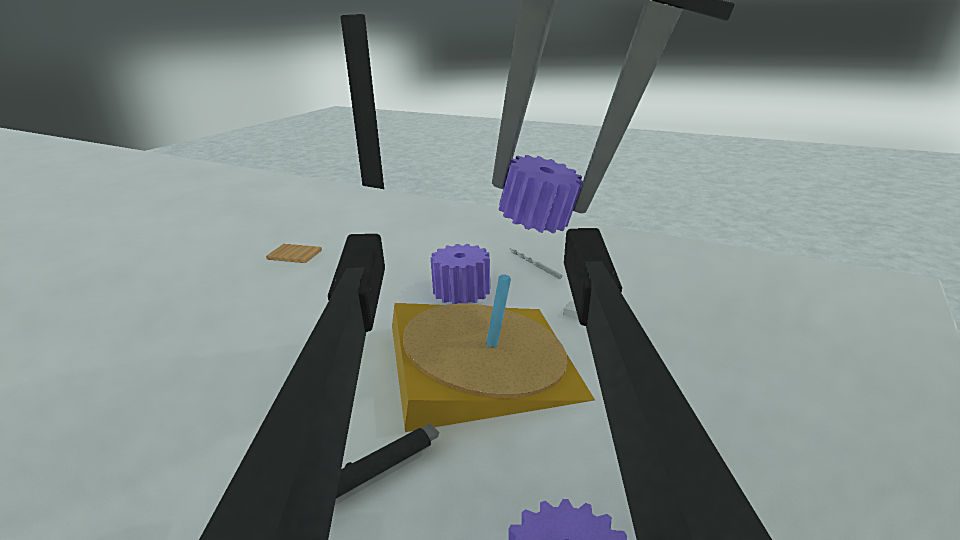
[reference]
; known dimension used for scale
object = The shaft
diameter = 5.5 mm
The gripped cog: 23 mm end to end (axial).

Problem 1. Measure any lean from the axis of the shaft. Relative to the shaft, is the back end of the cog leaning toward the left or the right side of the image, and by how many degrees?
Toward the right side, 5 degrees
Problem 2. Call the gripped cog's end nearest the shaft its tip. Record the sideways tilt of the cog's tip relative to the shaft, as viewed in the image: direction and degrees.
Left, 5°
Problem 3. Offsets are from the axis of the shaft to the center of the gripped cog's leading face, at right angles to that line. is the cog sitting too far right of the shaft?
yes
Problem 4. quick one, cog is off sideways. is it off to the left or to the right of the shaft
to the right
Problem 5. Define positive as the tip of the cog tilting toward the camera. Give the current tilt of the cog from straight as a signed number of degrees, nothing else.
-7
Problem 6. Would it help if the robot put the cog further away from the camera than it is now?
No
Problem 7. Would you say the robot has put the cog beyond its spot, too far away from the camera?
Yes
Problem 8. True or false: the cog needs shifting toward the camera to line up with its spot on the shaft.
True
